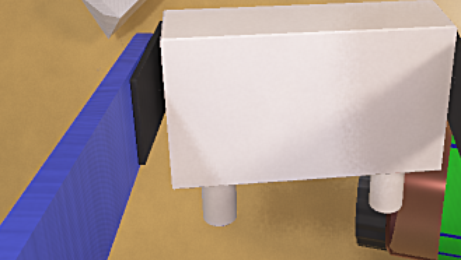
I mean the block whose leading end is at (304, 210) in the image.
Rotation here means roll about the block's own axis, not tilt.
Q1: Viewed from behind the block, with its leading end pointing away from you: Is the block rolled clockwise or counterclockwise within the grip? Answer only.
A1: counterclockwise

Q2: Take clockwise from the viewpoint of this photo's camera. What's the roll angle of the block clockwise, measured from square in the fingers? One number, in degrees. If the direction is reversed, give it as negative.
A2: -8.6
